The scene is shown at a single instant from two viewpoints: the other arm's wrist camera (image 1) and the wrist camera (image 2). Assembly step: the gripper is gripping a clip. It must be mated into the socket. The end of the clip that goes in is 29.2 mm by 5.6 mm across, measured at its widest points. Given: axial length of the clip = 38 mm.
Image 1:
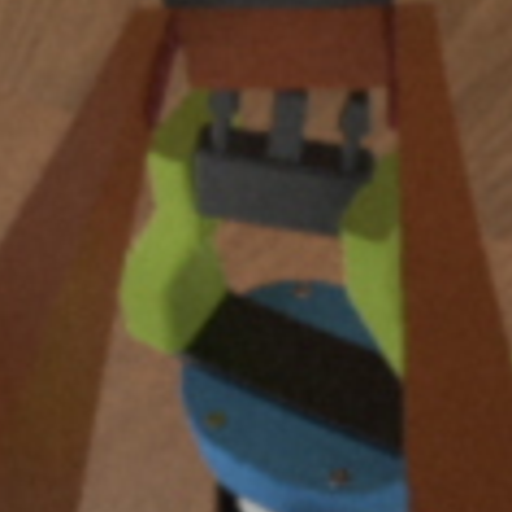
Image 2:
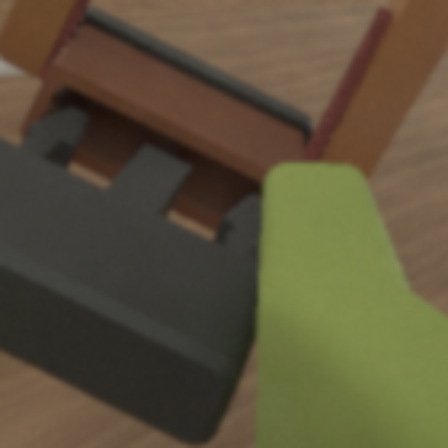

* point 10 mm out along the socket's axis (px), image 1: [293, 109]
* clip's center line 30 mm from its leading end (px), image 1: [281, 188]
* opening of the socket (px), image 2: [162, 162]
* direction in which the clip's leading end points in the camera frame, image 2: [0.17, -0.13, 0.98]
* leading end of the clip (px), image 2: [160, 175]
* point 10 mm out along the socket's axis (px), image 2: [152, 196]

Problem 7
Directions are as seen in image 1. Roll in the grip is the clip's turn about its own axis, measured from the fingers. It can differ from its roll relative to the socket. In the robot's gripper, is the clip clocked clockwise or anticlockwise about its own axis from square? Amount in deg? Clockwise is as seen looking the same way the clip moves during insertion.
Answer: clockwise, 22 degrees

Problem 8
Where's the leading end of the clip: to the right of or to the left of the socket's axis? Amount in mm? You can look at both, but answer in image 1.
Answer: 0 mm
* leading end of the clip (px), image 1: [292, 82]
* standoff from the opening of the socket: 3 mm
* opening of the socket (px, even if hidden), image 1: [288, 68]
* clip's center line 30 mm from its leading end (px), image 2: [74, 282]

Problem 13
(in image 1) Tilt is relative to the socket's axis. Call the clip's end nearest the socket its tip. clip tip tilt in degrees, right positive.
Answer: 9

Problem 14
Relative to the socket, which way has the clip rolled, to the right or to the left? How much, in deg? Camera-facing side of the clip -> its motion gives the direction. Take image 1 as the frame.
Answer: left, 4 degrees

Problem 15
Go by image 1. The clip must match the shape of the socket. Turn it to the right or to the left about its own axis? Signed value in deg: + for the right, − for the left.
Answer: +4

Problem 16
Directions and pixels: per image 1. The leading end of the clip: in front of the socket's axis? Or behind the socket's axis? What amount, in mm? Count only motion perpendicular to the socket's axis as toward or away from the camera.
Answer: 0 mm

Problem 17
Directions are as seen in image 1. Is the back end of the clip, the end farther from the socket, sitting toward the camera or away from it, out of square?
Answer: Away from it

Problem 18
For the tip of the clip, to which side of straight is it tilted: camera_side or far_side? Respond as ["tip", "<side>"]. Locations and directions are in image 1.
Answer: ["tip", "camera_side"]
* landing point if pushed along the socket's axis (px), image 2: [163, 164]
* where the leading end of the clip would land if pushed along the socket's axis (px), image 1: [290, 68]

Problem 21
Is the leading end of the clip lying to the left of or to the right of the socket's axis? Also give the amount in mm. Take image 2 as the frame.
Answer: 0 mm

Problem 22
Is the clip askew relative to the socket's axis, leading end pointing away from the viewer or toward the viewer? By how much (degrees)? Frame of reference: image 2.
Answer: away, 1 degree
